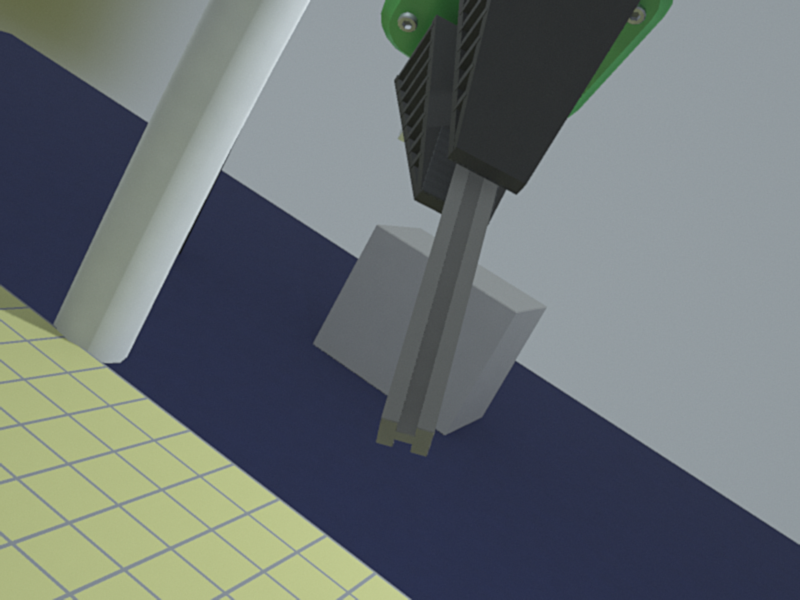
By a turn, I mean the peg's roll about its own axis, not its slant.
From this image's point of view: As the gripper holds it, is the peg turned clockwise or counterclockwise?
counterclockwise
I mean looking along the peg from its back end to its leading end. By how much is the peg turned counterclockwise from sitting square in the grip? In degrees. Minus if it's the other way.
-18
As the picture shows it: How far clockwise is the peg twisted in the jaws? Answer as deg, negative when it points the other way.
-18
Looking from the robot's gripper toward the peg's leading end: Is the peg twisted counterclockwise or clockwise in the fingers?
clockwise
